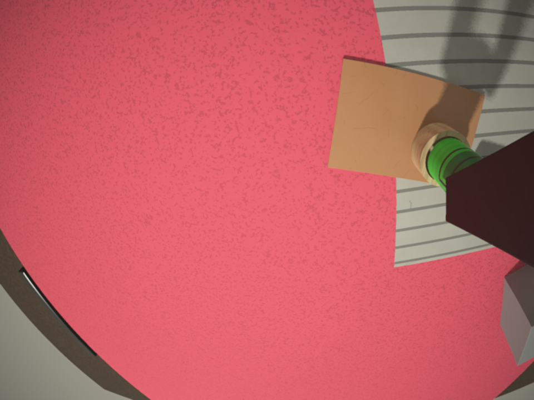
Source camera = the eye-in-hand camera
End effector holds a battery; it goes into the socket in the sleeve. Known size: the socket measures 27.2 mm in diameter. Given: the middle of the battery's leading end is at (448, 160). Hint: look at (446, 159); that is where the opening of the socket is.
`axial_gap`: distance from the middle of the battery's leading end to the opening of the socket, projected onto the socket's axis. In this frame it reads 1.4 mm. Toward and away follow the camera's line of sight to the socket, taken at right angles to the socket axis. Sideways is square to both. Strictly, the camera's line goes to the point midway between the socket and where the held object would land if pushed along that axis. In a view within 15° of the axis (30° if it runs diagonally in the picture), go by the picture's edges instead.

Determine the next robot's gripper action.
It's lined up and straight, so slide it straight in.
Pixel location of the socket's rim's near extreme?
(431, 145)
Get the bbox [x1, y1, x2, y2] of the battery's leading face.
[427, 137, 467, 182]
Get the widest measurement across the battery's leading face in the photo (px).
46 px
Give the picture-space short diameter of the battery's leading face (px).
38 px
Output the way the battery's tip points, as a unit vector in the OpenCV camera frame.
[0.14, -0.49, 0.86]
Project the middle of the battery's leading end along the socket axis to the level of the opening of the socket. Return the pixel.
(446, 159)
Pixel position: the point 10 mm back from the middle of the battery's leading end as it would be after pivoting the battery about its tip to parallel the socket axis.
(456, 168)
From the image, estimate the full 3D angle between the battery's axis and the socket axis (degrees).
0 degrees
